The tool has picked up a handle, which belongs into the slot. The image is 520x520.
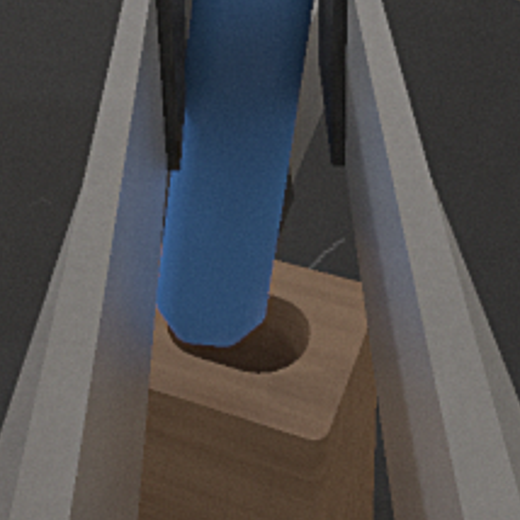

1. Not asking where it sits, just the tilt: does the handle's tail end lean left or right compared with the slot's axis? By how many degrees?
Right, 9.1°
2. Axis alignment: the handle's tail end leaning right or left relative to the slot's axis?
Right
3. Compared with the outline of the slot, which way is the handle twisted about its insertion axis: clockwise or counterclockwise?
It's twisted counterclockwise.
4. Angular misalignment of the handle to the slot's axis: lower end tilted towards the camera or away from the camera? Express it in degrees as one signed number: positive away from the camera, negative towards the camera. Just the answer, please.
-7.1
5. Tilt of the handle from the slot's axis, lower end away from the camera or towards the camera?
Towards
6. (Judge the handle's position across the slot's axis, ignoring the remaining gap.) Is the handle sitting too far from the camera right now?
No
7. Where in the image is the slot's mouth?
x=238, y=326
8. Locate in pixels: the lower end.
x=207, y=332
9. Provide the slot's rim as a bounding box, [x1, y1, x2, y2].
[167, 283, 309, 373]
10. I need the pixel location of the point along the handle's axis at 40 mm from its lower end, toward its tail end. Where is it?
x=247, y=45
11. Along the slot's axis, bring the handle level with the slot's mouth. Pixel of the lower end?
x=209, y=371
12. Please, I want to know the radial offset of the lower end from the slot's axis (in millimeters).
8.4 mm
